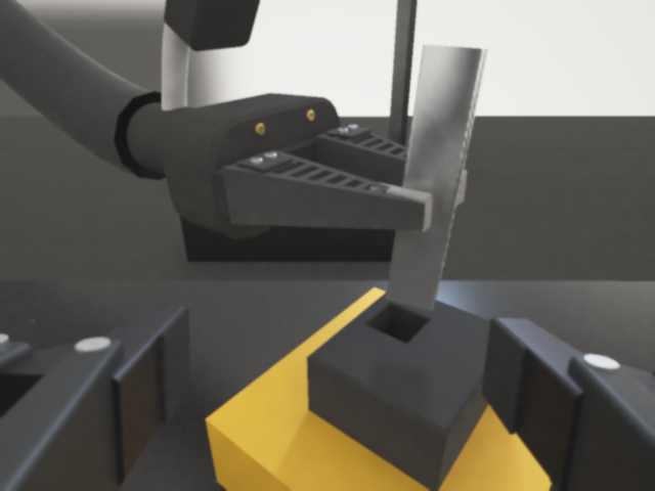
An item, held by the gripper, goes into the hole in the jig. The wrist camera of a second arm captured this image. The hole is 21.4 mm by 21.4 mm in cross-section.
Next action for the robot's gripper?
Swing the item's top 3° left, pivoting on its tip. Roll it 18° clockwise, as seen from its top. Shift the item 5.3 mm left and 4.6 mm away from the camera. Then guide it straight in.
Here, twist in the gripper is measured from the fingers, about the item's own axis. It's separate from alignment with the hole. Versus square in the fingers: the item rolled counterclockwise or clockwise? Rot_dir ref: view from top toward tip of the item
Counterclockwise
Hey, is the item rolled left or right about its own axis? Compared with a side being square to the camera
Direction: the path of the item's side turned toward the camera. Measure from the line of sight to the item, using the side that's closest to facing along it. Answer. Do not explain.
Left
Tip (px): (412, 293)
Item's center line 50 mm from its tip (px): (432, 183)
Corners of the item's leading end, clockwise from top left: (395, 277), (438, 287), (432, 311), (385, 299)
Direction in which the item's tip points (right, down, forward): [-0.06, 0.89, 0.44]
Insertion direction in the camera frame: [0.00, 0.89, 0.46]
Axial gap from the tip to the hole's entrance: 19.5 mm
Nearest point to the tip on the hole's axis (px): (401, 286)
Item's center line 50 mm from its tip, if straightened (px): (424, 184)
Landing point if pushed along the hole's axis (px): (408, 328)
